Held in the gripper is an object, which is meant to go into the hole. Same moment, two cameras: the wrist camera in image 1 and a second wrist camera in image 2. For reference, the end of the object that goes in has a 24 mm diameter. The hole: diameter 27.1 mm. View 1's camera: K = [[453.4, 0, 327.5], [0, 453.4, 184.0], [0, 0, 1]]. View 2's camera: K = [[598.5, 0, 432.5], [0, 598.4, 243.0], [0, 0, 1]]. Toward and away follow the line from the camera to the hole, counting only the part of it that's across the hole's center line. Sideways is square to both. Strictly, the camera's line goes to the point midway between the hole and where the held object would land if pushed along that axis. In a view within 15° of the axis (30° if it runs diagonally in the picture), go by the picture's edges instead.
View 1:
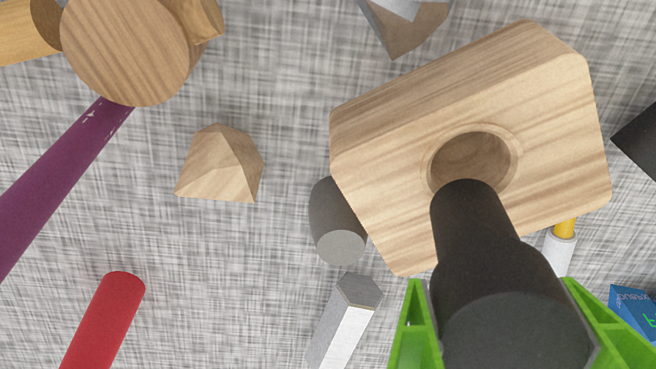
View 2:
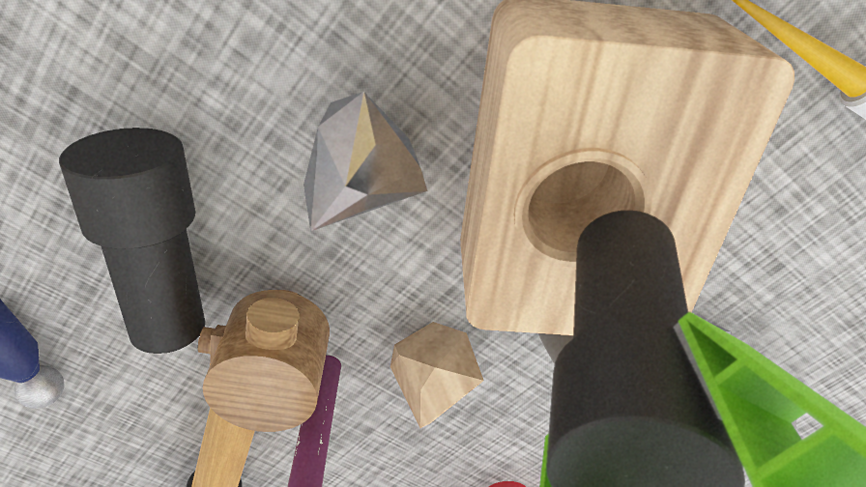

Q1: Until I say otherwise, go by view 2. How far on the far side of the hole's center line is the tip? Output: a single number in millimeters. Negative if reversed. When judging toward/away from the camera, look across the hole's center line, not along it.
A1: 12.8
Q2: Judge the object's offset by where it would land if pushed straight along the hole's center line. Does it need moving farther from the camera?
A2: No.
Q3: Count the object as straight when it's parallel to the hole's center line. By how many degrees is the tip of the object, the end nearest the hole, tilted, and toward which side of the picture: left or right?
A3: 12° to the right
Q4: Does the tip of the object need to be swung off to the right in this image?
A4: No.
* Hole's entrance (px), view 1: (471, 169)
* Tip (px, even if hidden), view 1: (463, 207)
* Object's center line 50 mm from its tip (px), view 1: (493, 297)
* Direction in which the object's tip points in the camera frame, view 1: [0.12, -0.41, 0.91]
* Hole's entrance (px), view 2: (582, 212)
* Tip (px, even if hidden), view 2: (624, 245)
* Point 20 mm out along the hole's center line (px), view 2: (602, 260)
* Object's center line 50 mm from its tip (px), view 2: (635, 395)
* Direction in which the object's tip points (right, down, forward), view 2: [0.21, -0.57, 0.80]
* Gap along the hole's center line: 2.6 mm
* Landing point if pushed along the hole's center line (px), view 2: (622, 240)
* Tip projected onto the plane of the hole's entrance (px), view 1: (461, 203)
